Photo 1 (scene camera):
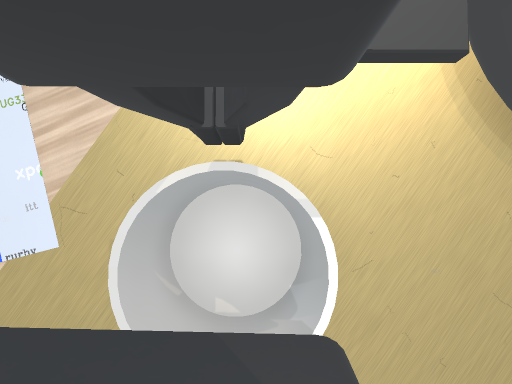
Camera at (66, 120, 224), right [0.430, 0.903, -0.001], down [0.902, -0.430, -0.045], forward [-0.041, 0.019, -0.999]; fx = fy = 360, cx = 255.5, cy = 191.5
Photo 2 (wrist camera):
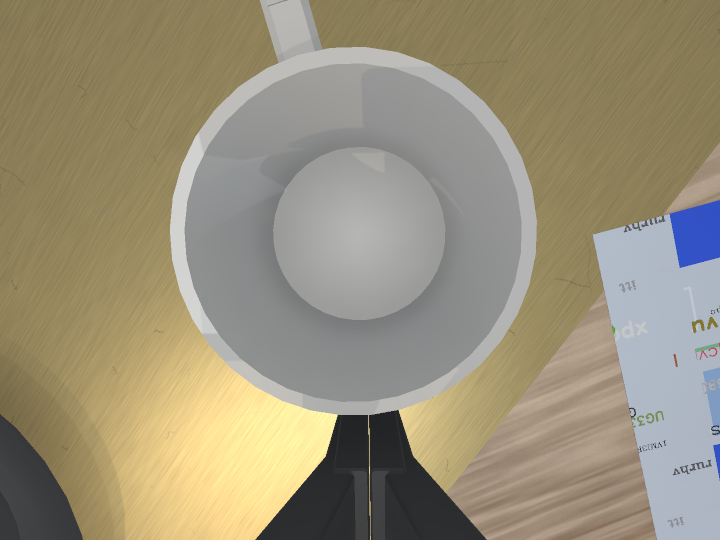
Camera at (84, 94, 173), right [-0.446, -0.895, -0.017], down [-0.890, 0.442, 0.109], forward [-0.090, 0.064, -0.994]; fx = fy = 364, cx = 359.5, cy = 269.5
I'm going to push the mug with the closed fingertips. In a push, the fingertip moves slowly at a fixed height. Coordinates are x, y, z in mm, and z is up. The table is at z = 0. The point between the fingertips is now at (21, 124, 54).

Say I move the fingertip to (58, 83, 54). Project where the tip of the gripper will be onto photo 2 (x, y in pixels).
(430, 287)

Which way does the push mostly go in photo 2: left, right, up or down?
up

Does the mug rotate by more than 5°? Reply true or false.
true

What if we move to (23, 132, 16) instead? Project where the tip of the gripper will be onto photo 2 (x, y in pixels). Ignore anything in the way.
(351, 389)

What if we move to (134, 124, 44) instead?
(223, 138)

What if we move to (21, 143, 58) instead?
(318, 463)

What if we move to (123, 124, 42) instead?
(240, 168)

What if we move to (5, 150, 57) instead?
(321, 507)

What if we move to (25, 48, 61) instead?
(582, 332)
